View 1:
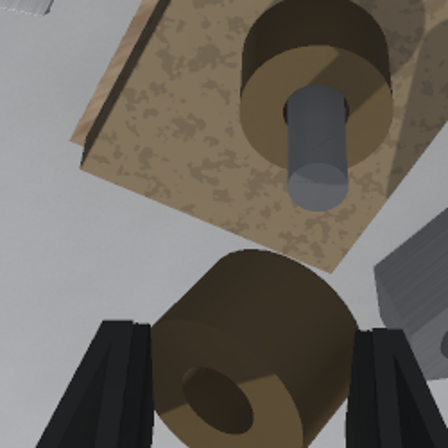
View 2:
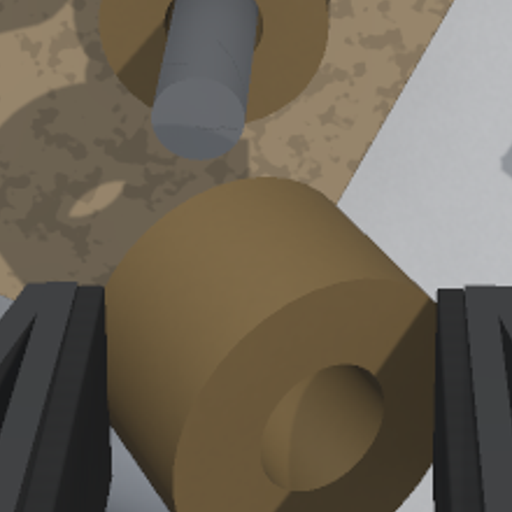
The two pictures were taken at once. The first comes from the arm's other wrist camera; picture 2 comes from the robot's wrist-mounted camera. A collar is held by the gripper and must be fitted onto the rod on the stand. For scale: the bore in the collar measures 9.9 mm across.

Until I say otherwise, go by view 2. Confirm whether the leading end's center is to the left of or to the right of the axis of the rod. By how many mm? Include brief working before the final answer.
Leading end at (226, 312), rod at (198, 119)
Gap along the axis ≈ 28.2 mm
Pushed straight on, it lands at (248, 121)
Its miss has a component of 50.2 px to the right
Scale that way ≈ 11.11 px/mm
Offset = 50.2 / 11.11 = 4.5 mm
Answer: 4.5 mm right
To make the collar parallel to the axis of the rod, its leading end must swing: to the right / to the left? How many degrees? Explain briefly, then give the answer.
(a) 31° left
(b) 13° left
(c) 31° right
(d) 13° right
Leading end at (226, 312)
10 mm back along its center line: (289, 387)
If it were straight, that would be at (215, 399)
The difference has a component of 71.4 px to the right
At about 14.09 px/mm, that's 71.4 / 14.09 = 5.1 mm
Its tail end leans asin(5.1 / 10) = 31° that way, so its leading end points to the left
Answer: c
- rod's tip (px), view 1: (318, 187)
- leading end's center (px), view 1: (284, 326)
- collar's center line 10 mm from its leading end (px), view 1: (240, 375)
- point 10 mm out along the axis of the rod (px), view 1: (319, 233)
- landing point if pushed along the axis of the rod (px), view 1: (285, 185)
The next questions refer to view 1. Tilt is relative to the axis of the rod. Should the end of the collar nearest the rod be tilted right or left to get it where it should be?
left
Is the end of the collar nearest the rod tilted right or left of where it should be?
right
